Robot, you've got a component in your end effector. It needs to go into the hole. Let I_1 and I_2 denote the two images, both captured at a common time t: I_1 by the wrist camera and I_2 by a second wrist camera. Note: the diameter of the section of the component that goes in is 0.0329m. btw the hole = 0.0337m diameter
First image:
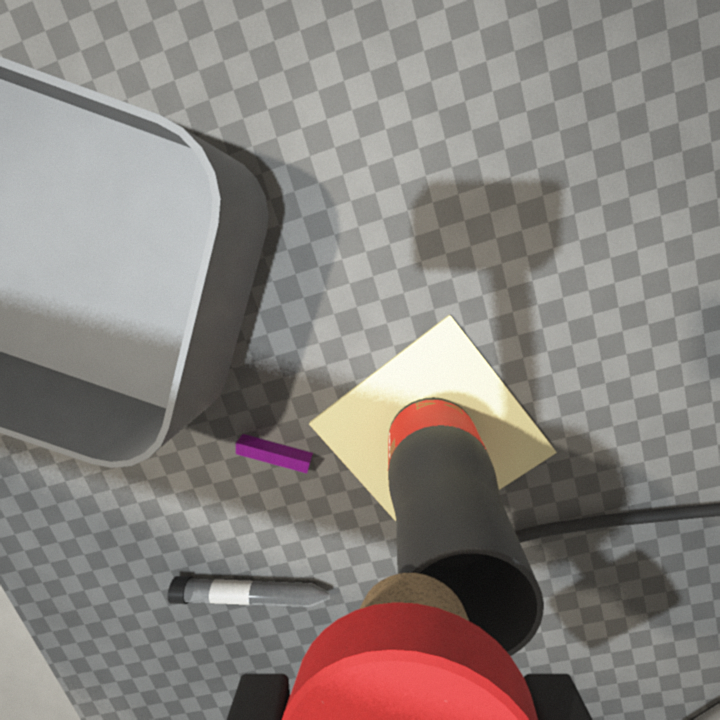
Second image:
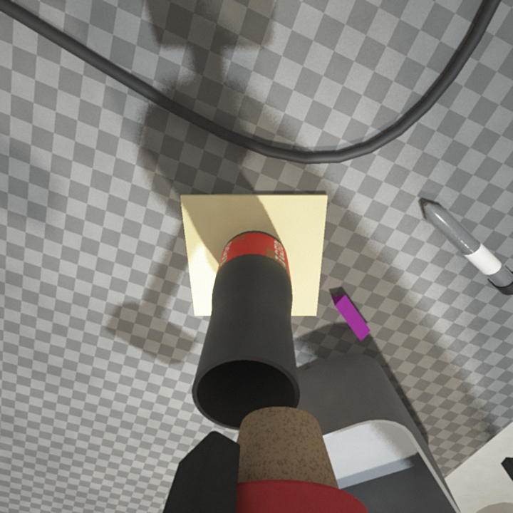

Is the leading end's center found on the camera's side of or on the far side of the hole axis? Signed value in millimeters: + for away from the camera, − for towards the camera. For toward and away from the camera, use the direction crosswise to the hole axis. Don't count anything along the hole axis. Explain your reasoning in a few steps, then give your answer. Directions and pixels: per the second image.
The second image: leading end at (279, 427), hole at (245, 396)
The first image: leading end at (413, 622), hole at (470, 609)
Let g be the gap along the axis, d the offset away from the second image's camera, and s the offset to the right in the second image
s ≈ 11.7 mm
In the second image it looks 8.9 mm out along the axis: 0.78 g + 0.62 d - 0.04 s = 8.9
In the first image it looks 1.0 mm out along the axis: 0.72 g - 0.63 d + 0.3 s = 1.0
Solving: g = 4.6 mm, d = 9.3 mm
Answer: 9.3
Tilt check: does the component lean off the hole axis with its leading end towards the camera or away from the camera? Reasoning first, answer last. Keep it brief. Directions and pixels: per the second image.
If it were straight, the component would be seen about 56° from end-on
It's seen about 64° from end-on
Its tail end leans 64 - 56 = 8° away from the camera, so its leading end points towards the camera
Answer: Towards
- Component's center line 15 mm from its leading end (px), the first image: (411, 675)
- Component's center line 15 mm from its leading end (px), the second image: (281, 480)
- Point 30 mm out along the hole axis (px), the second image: (239, 500)
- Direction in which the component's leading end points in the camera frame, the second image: [0.03, -0.56, 0.83]
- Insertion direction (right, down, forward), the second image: [0.01, -0.43, 0.90]
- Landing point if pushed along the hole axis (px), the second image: (279, 414)
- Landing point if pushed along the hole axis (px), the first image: (412, 607)
